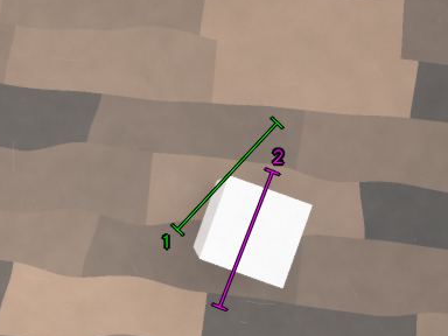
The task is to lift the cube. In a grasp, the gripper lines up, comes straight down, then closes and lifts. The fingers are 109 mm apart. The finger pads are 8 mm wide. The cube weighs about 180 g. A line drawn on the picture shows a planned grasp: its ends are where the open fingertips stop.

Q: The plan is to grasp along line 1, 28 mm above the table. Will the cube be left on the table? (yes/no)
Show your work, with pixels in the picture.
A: Open fingertips: (177, 229) and (277, 122)
Way in: clear.
The fingers overlap it by 30 mm from their tips.
They only catch its edge, so the first finger pushes it aside.
Answer: yes
